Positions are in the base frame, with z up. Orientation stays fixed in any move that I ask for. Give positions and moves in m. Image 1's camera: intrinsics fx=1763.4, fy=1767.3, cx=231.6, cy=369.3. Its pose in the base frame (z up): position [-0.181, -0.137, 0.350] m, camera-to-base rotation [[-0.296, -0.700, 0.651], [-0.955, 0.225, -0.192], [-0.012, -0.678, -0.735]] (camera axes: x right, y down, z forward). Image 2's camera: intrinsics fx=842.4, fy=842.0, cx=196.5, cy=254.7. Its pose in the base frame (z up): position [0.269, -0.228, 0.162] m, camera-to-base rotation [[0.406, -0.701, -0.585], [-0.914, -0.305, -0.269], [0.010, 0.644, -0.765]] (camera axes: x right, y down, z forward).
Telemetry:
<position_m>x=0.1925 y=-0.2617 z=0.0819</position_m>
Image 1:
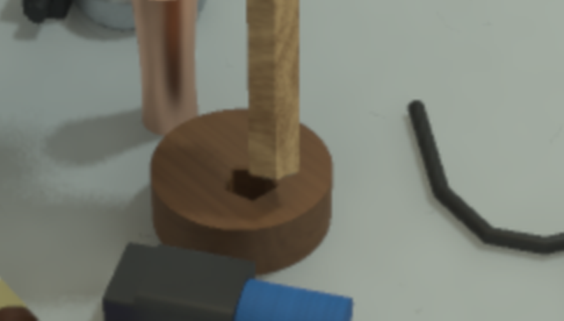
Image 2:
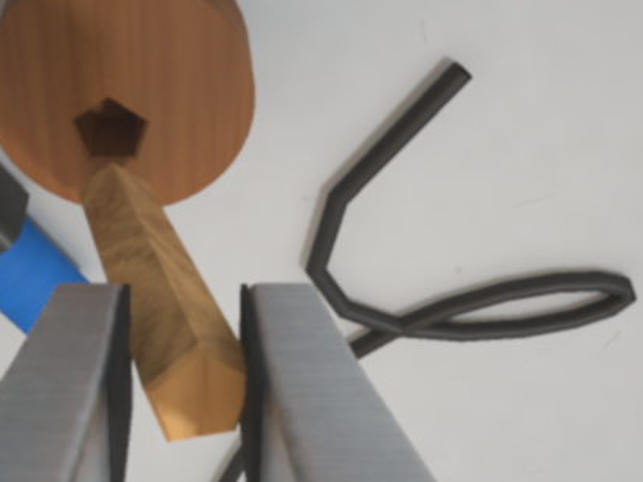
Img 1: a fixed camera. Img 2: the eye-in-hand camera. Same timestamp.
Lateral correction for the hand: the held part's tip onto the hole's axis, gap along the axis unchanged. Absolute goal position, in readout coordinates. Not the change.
x=0.2005 y=-0.2575 z=0.0819

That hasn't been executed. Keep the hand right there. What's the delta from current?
x=0.0000 y=0.0000 z=0.0000
